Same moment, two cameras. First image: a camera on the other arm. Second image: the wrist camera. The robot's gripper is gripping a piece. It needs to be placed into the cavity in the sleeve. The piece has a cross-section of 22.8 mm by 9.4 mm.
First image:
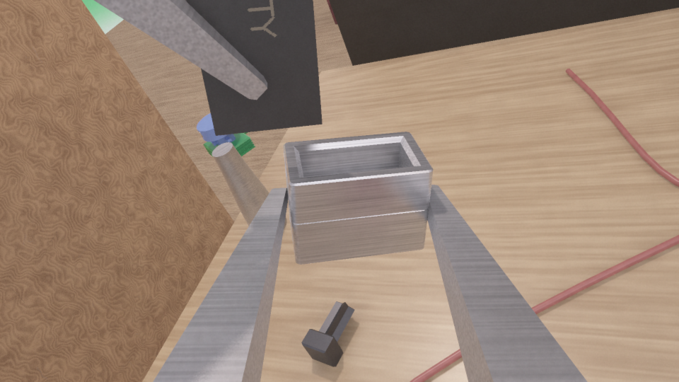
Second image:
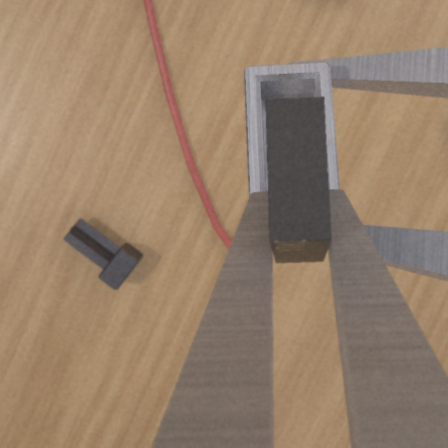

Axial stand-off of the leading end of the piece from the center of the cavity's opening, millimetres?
11 mm
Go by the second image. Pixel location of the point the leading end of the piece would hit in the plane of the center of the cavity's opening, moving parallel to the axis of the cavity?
[296, 217]
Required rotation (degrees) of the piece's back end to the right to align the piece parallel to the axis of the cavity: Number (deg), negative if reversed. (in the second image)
+0.5
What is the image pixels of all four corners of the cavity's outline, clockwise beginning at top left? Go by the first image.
[298, 147], [400, 138], [414, 163], [303, 174]
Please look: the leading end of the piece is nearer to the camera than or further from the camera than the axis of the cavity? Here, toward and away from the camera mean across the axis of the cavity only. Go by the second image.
Nearer
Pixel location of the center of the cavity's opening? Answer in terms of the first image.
[354, 155]
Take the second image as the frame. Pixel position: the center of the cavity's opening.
[290, 131]
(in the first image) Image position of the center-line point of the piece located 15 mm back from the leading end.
[259, 54]
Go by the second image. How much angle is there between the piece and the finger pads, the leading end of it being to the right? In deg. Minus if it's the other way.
+0.6
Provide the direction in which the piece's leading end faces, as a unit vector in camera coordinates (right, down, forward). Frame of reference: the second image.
[0.04, 0.22, 0.97]
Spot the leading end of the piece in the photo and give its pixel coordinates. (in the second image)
[297, 205]
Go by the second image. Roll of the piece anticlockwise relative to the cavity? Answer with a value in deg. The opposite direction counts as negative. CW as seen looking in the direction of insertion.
-1.1
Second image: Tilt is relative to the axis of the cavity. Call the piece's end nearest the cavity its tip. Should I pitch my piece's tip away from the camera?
No.
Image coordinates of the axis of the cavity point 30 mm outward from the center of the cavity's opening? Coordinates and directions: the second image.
[290, 78]
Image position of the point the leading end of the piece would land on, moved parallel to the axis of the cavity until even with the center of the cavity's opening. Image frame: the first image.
[273, 163]
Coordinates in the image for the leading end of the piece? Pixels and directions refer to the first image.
[269, 120]
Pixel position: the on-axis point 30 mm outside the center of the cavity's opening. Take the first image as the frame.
[355, 28]
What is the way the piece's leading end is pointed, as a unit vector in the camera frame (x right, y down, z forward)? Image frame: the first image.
[0.05, 0.83, 0.56]
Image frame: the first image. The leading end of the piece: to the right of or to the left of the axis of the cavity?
Left
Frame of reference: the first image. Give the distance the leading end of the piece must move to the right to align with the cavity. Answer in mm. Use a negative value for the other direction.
+19
